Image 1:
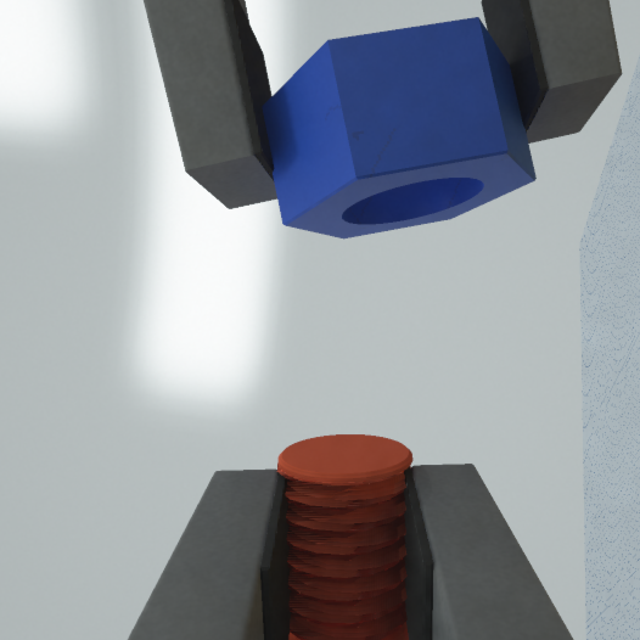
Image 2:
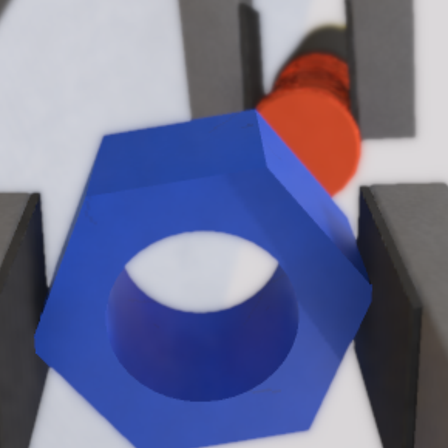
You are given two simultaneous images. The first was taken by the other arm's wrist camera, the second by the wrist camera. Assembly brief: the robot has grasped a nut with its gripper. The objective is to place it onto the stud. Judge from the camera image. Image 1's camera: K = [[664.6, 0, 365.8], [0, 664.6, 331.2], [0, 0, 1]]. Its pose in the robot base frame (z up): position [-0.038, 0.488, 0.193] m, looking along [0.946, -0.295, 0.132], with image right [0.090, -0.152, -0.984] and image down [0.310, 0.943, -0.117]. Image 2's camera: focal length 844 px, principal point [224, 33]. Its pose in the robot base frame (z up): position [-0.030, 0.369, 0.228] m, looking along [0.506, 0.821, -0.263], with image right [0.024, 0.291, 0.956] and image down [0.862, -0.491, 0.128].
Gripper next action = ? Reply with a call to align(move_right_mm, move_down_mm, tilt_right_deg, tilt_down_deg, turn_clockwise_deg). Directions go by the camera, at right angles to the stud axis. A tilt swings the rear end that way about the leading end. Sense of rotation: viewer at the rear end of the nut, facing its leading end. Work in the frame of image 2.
align(9.9, -4.1, -11, -10, 0)
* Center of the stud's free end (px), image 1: [345, 451]
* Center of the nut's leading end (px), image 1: [412, 203]
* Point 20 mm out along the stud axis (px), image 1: [342, 312]
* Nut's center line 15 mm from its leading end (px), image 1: [390, 101]
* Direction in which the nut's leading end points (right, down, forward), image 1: [0.20, 0.98, -0.06]
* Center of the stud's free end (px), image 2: [301, 148]
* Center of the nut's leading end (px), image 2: [201, 239]
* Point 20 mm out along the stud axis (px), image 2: [290, 180]
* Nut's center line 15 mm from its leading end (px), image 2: [202, 308]
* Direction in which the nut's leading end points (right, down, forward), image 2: [-0.03, -0.26, 0.96]
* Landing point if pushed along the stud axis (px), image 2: [241, 171]
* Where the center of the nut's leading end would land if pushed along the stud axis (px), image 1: [414, 443]
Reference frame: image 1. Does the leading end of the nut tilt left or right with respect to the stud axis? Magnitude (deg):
Right, 11°
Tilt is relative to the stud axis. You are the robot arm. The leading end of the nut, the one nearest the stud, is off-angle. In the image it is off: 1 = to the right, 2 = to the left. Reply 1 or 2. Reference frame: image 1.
1
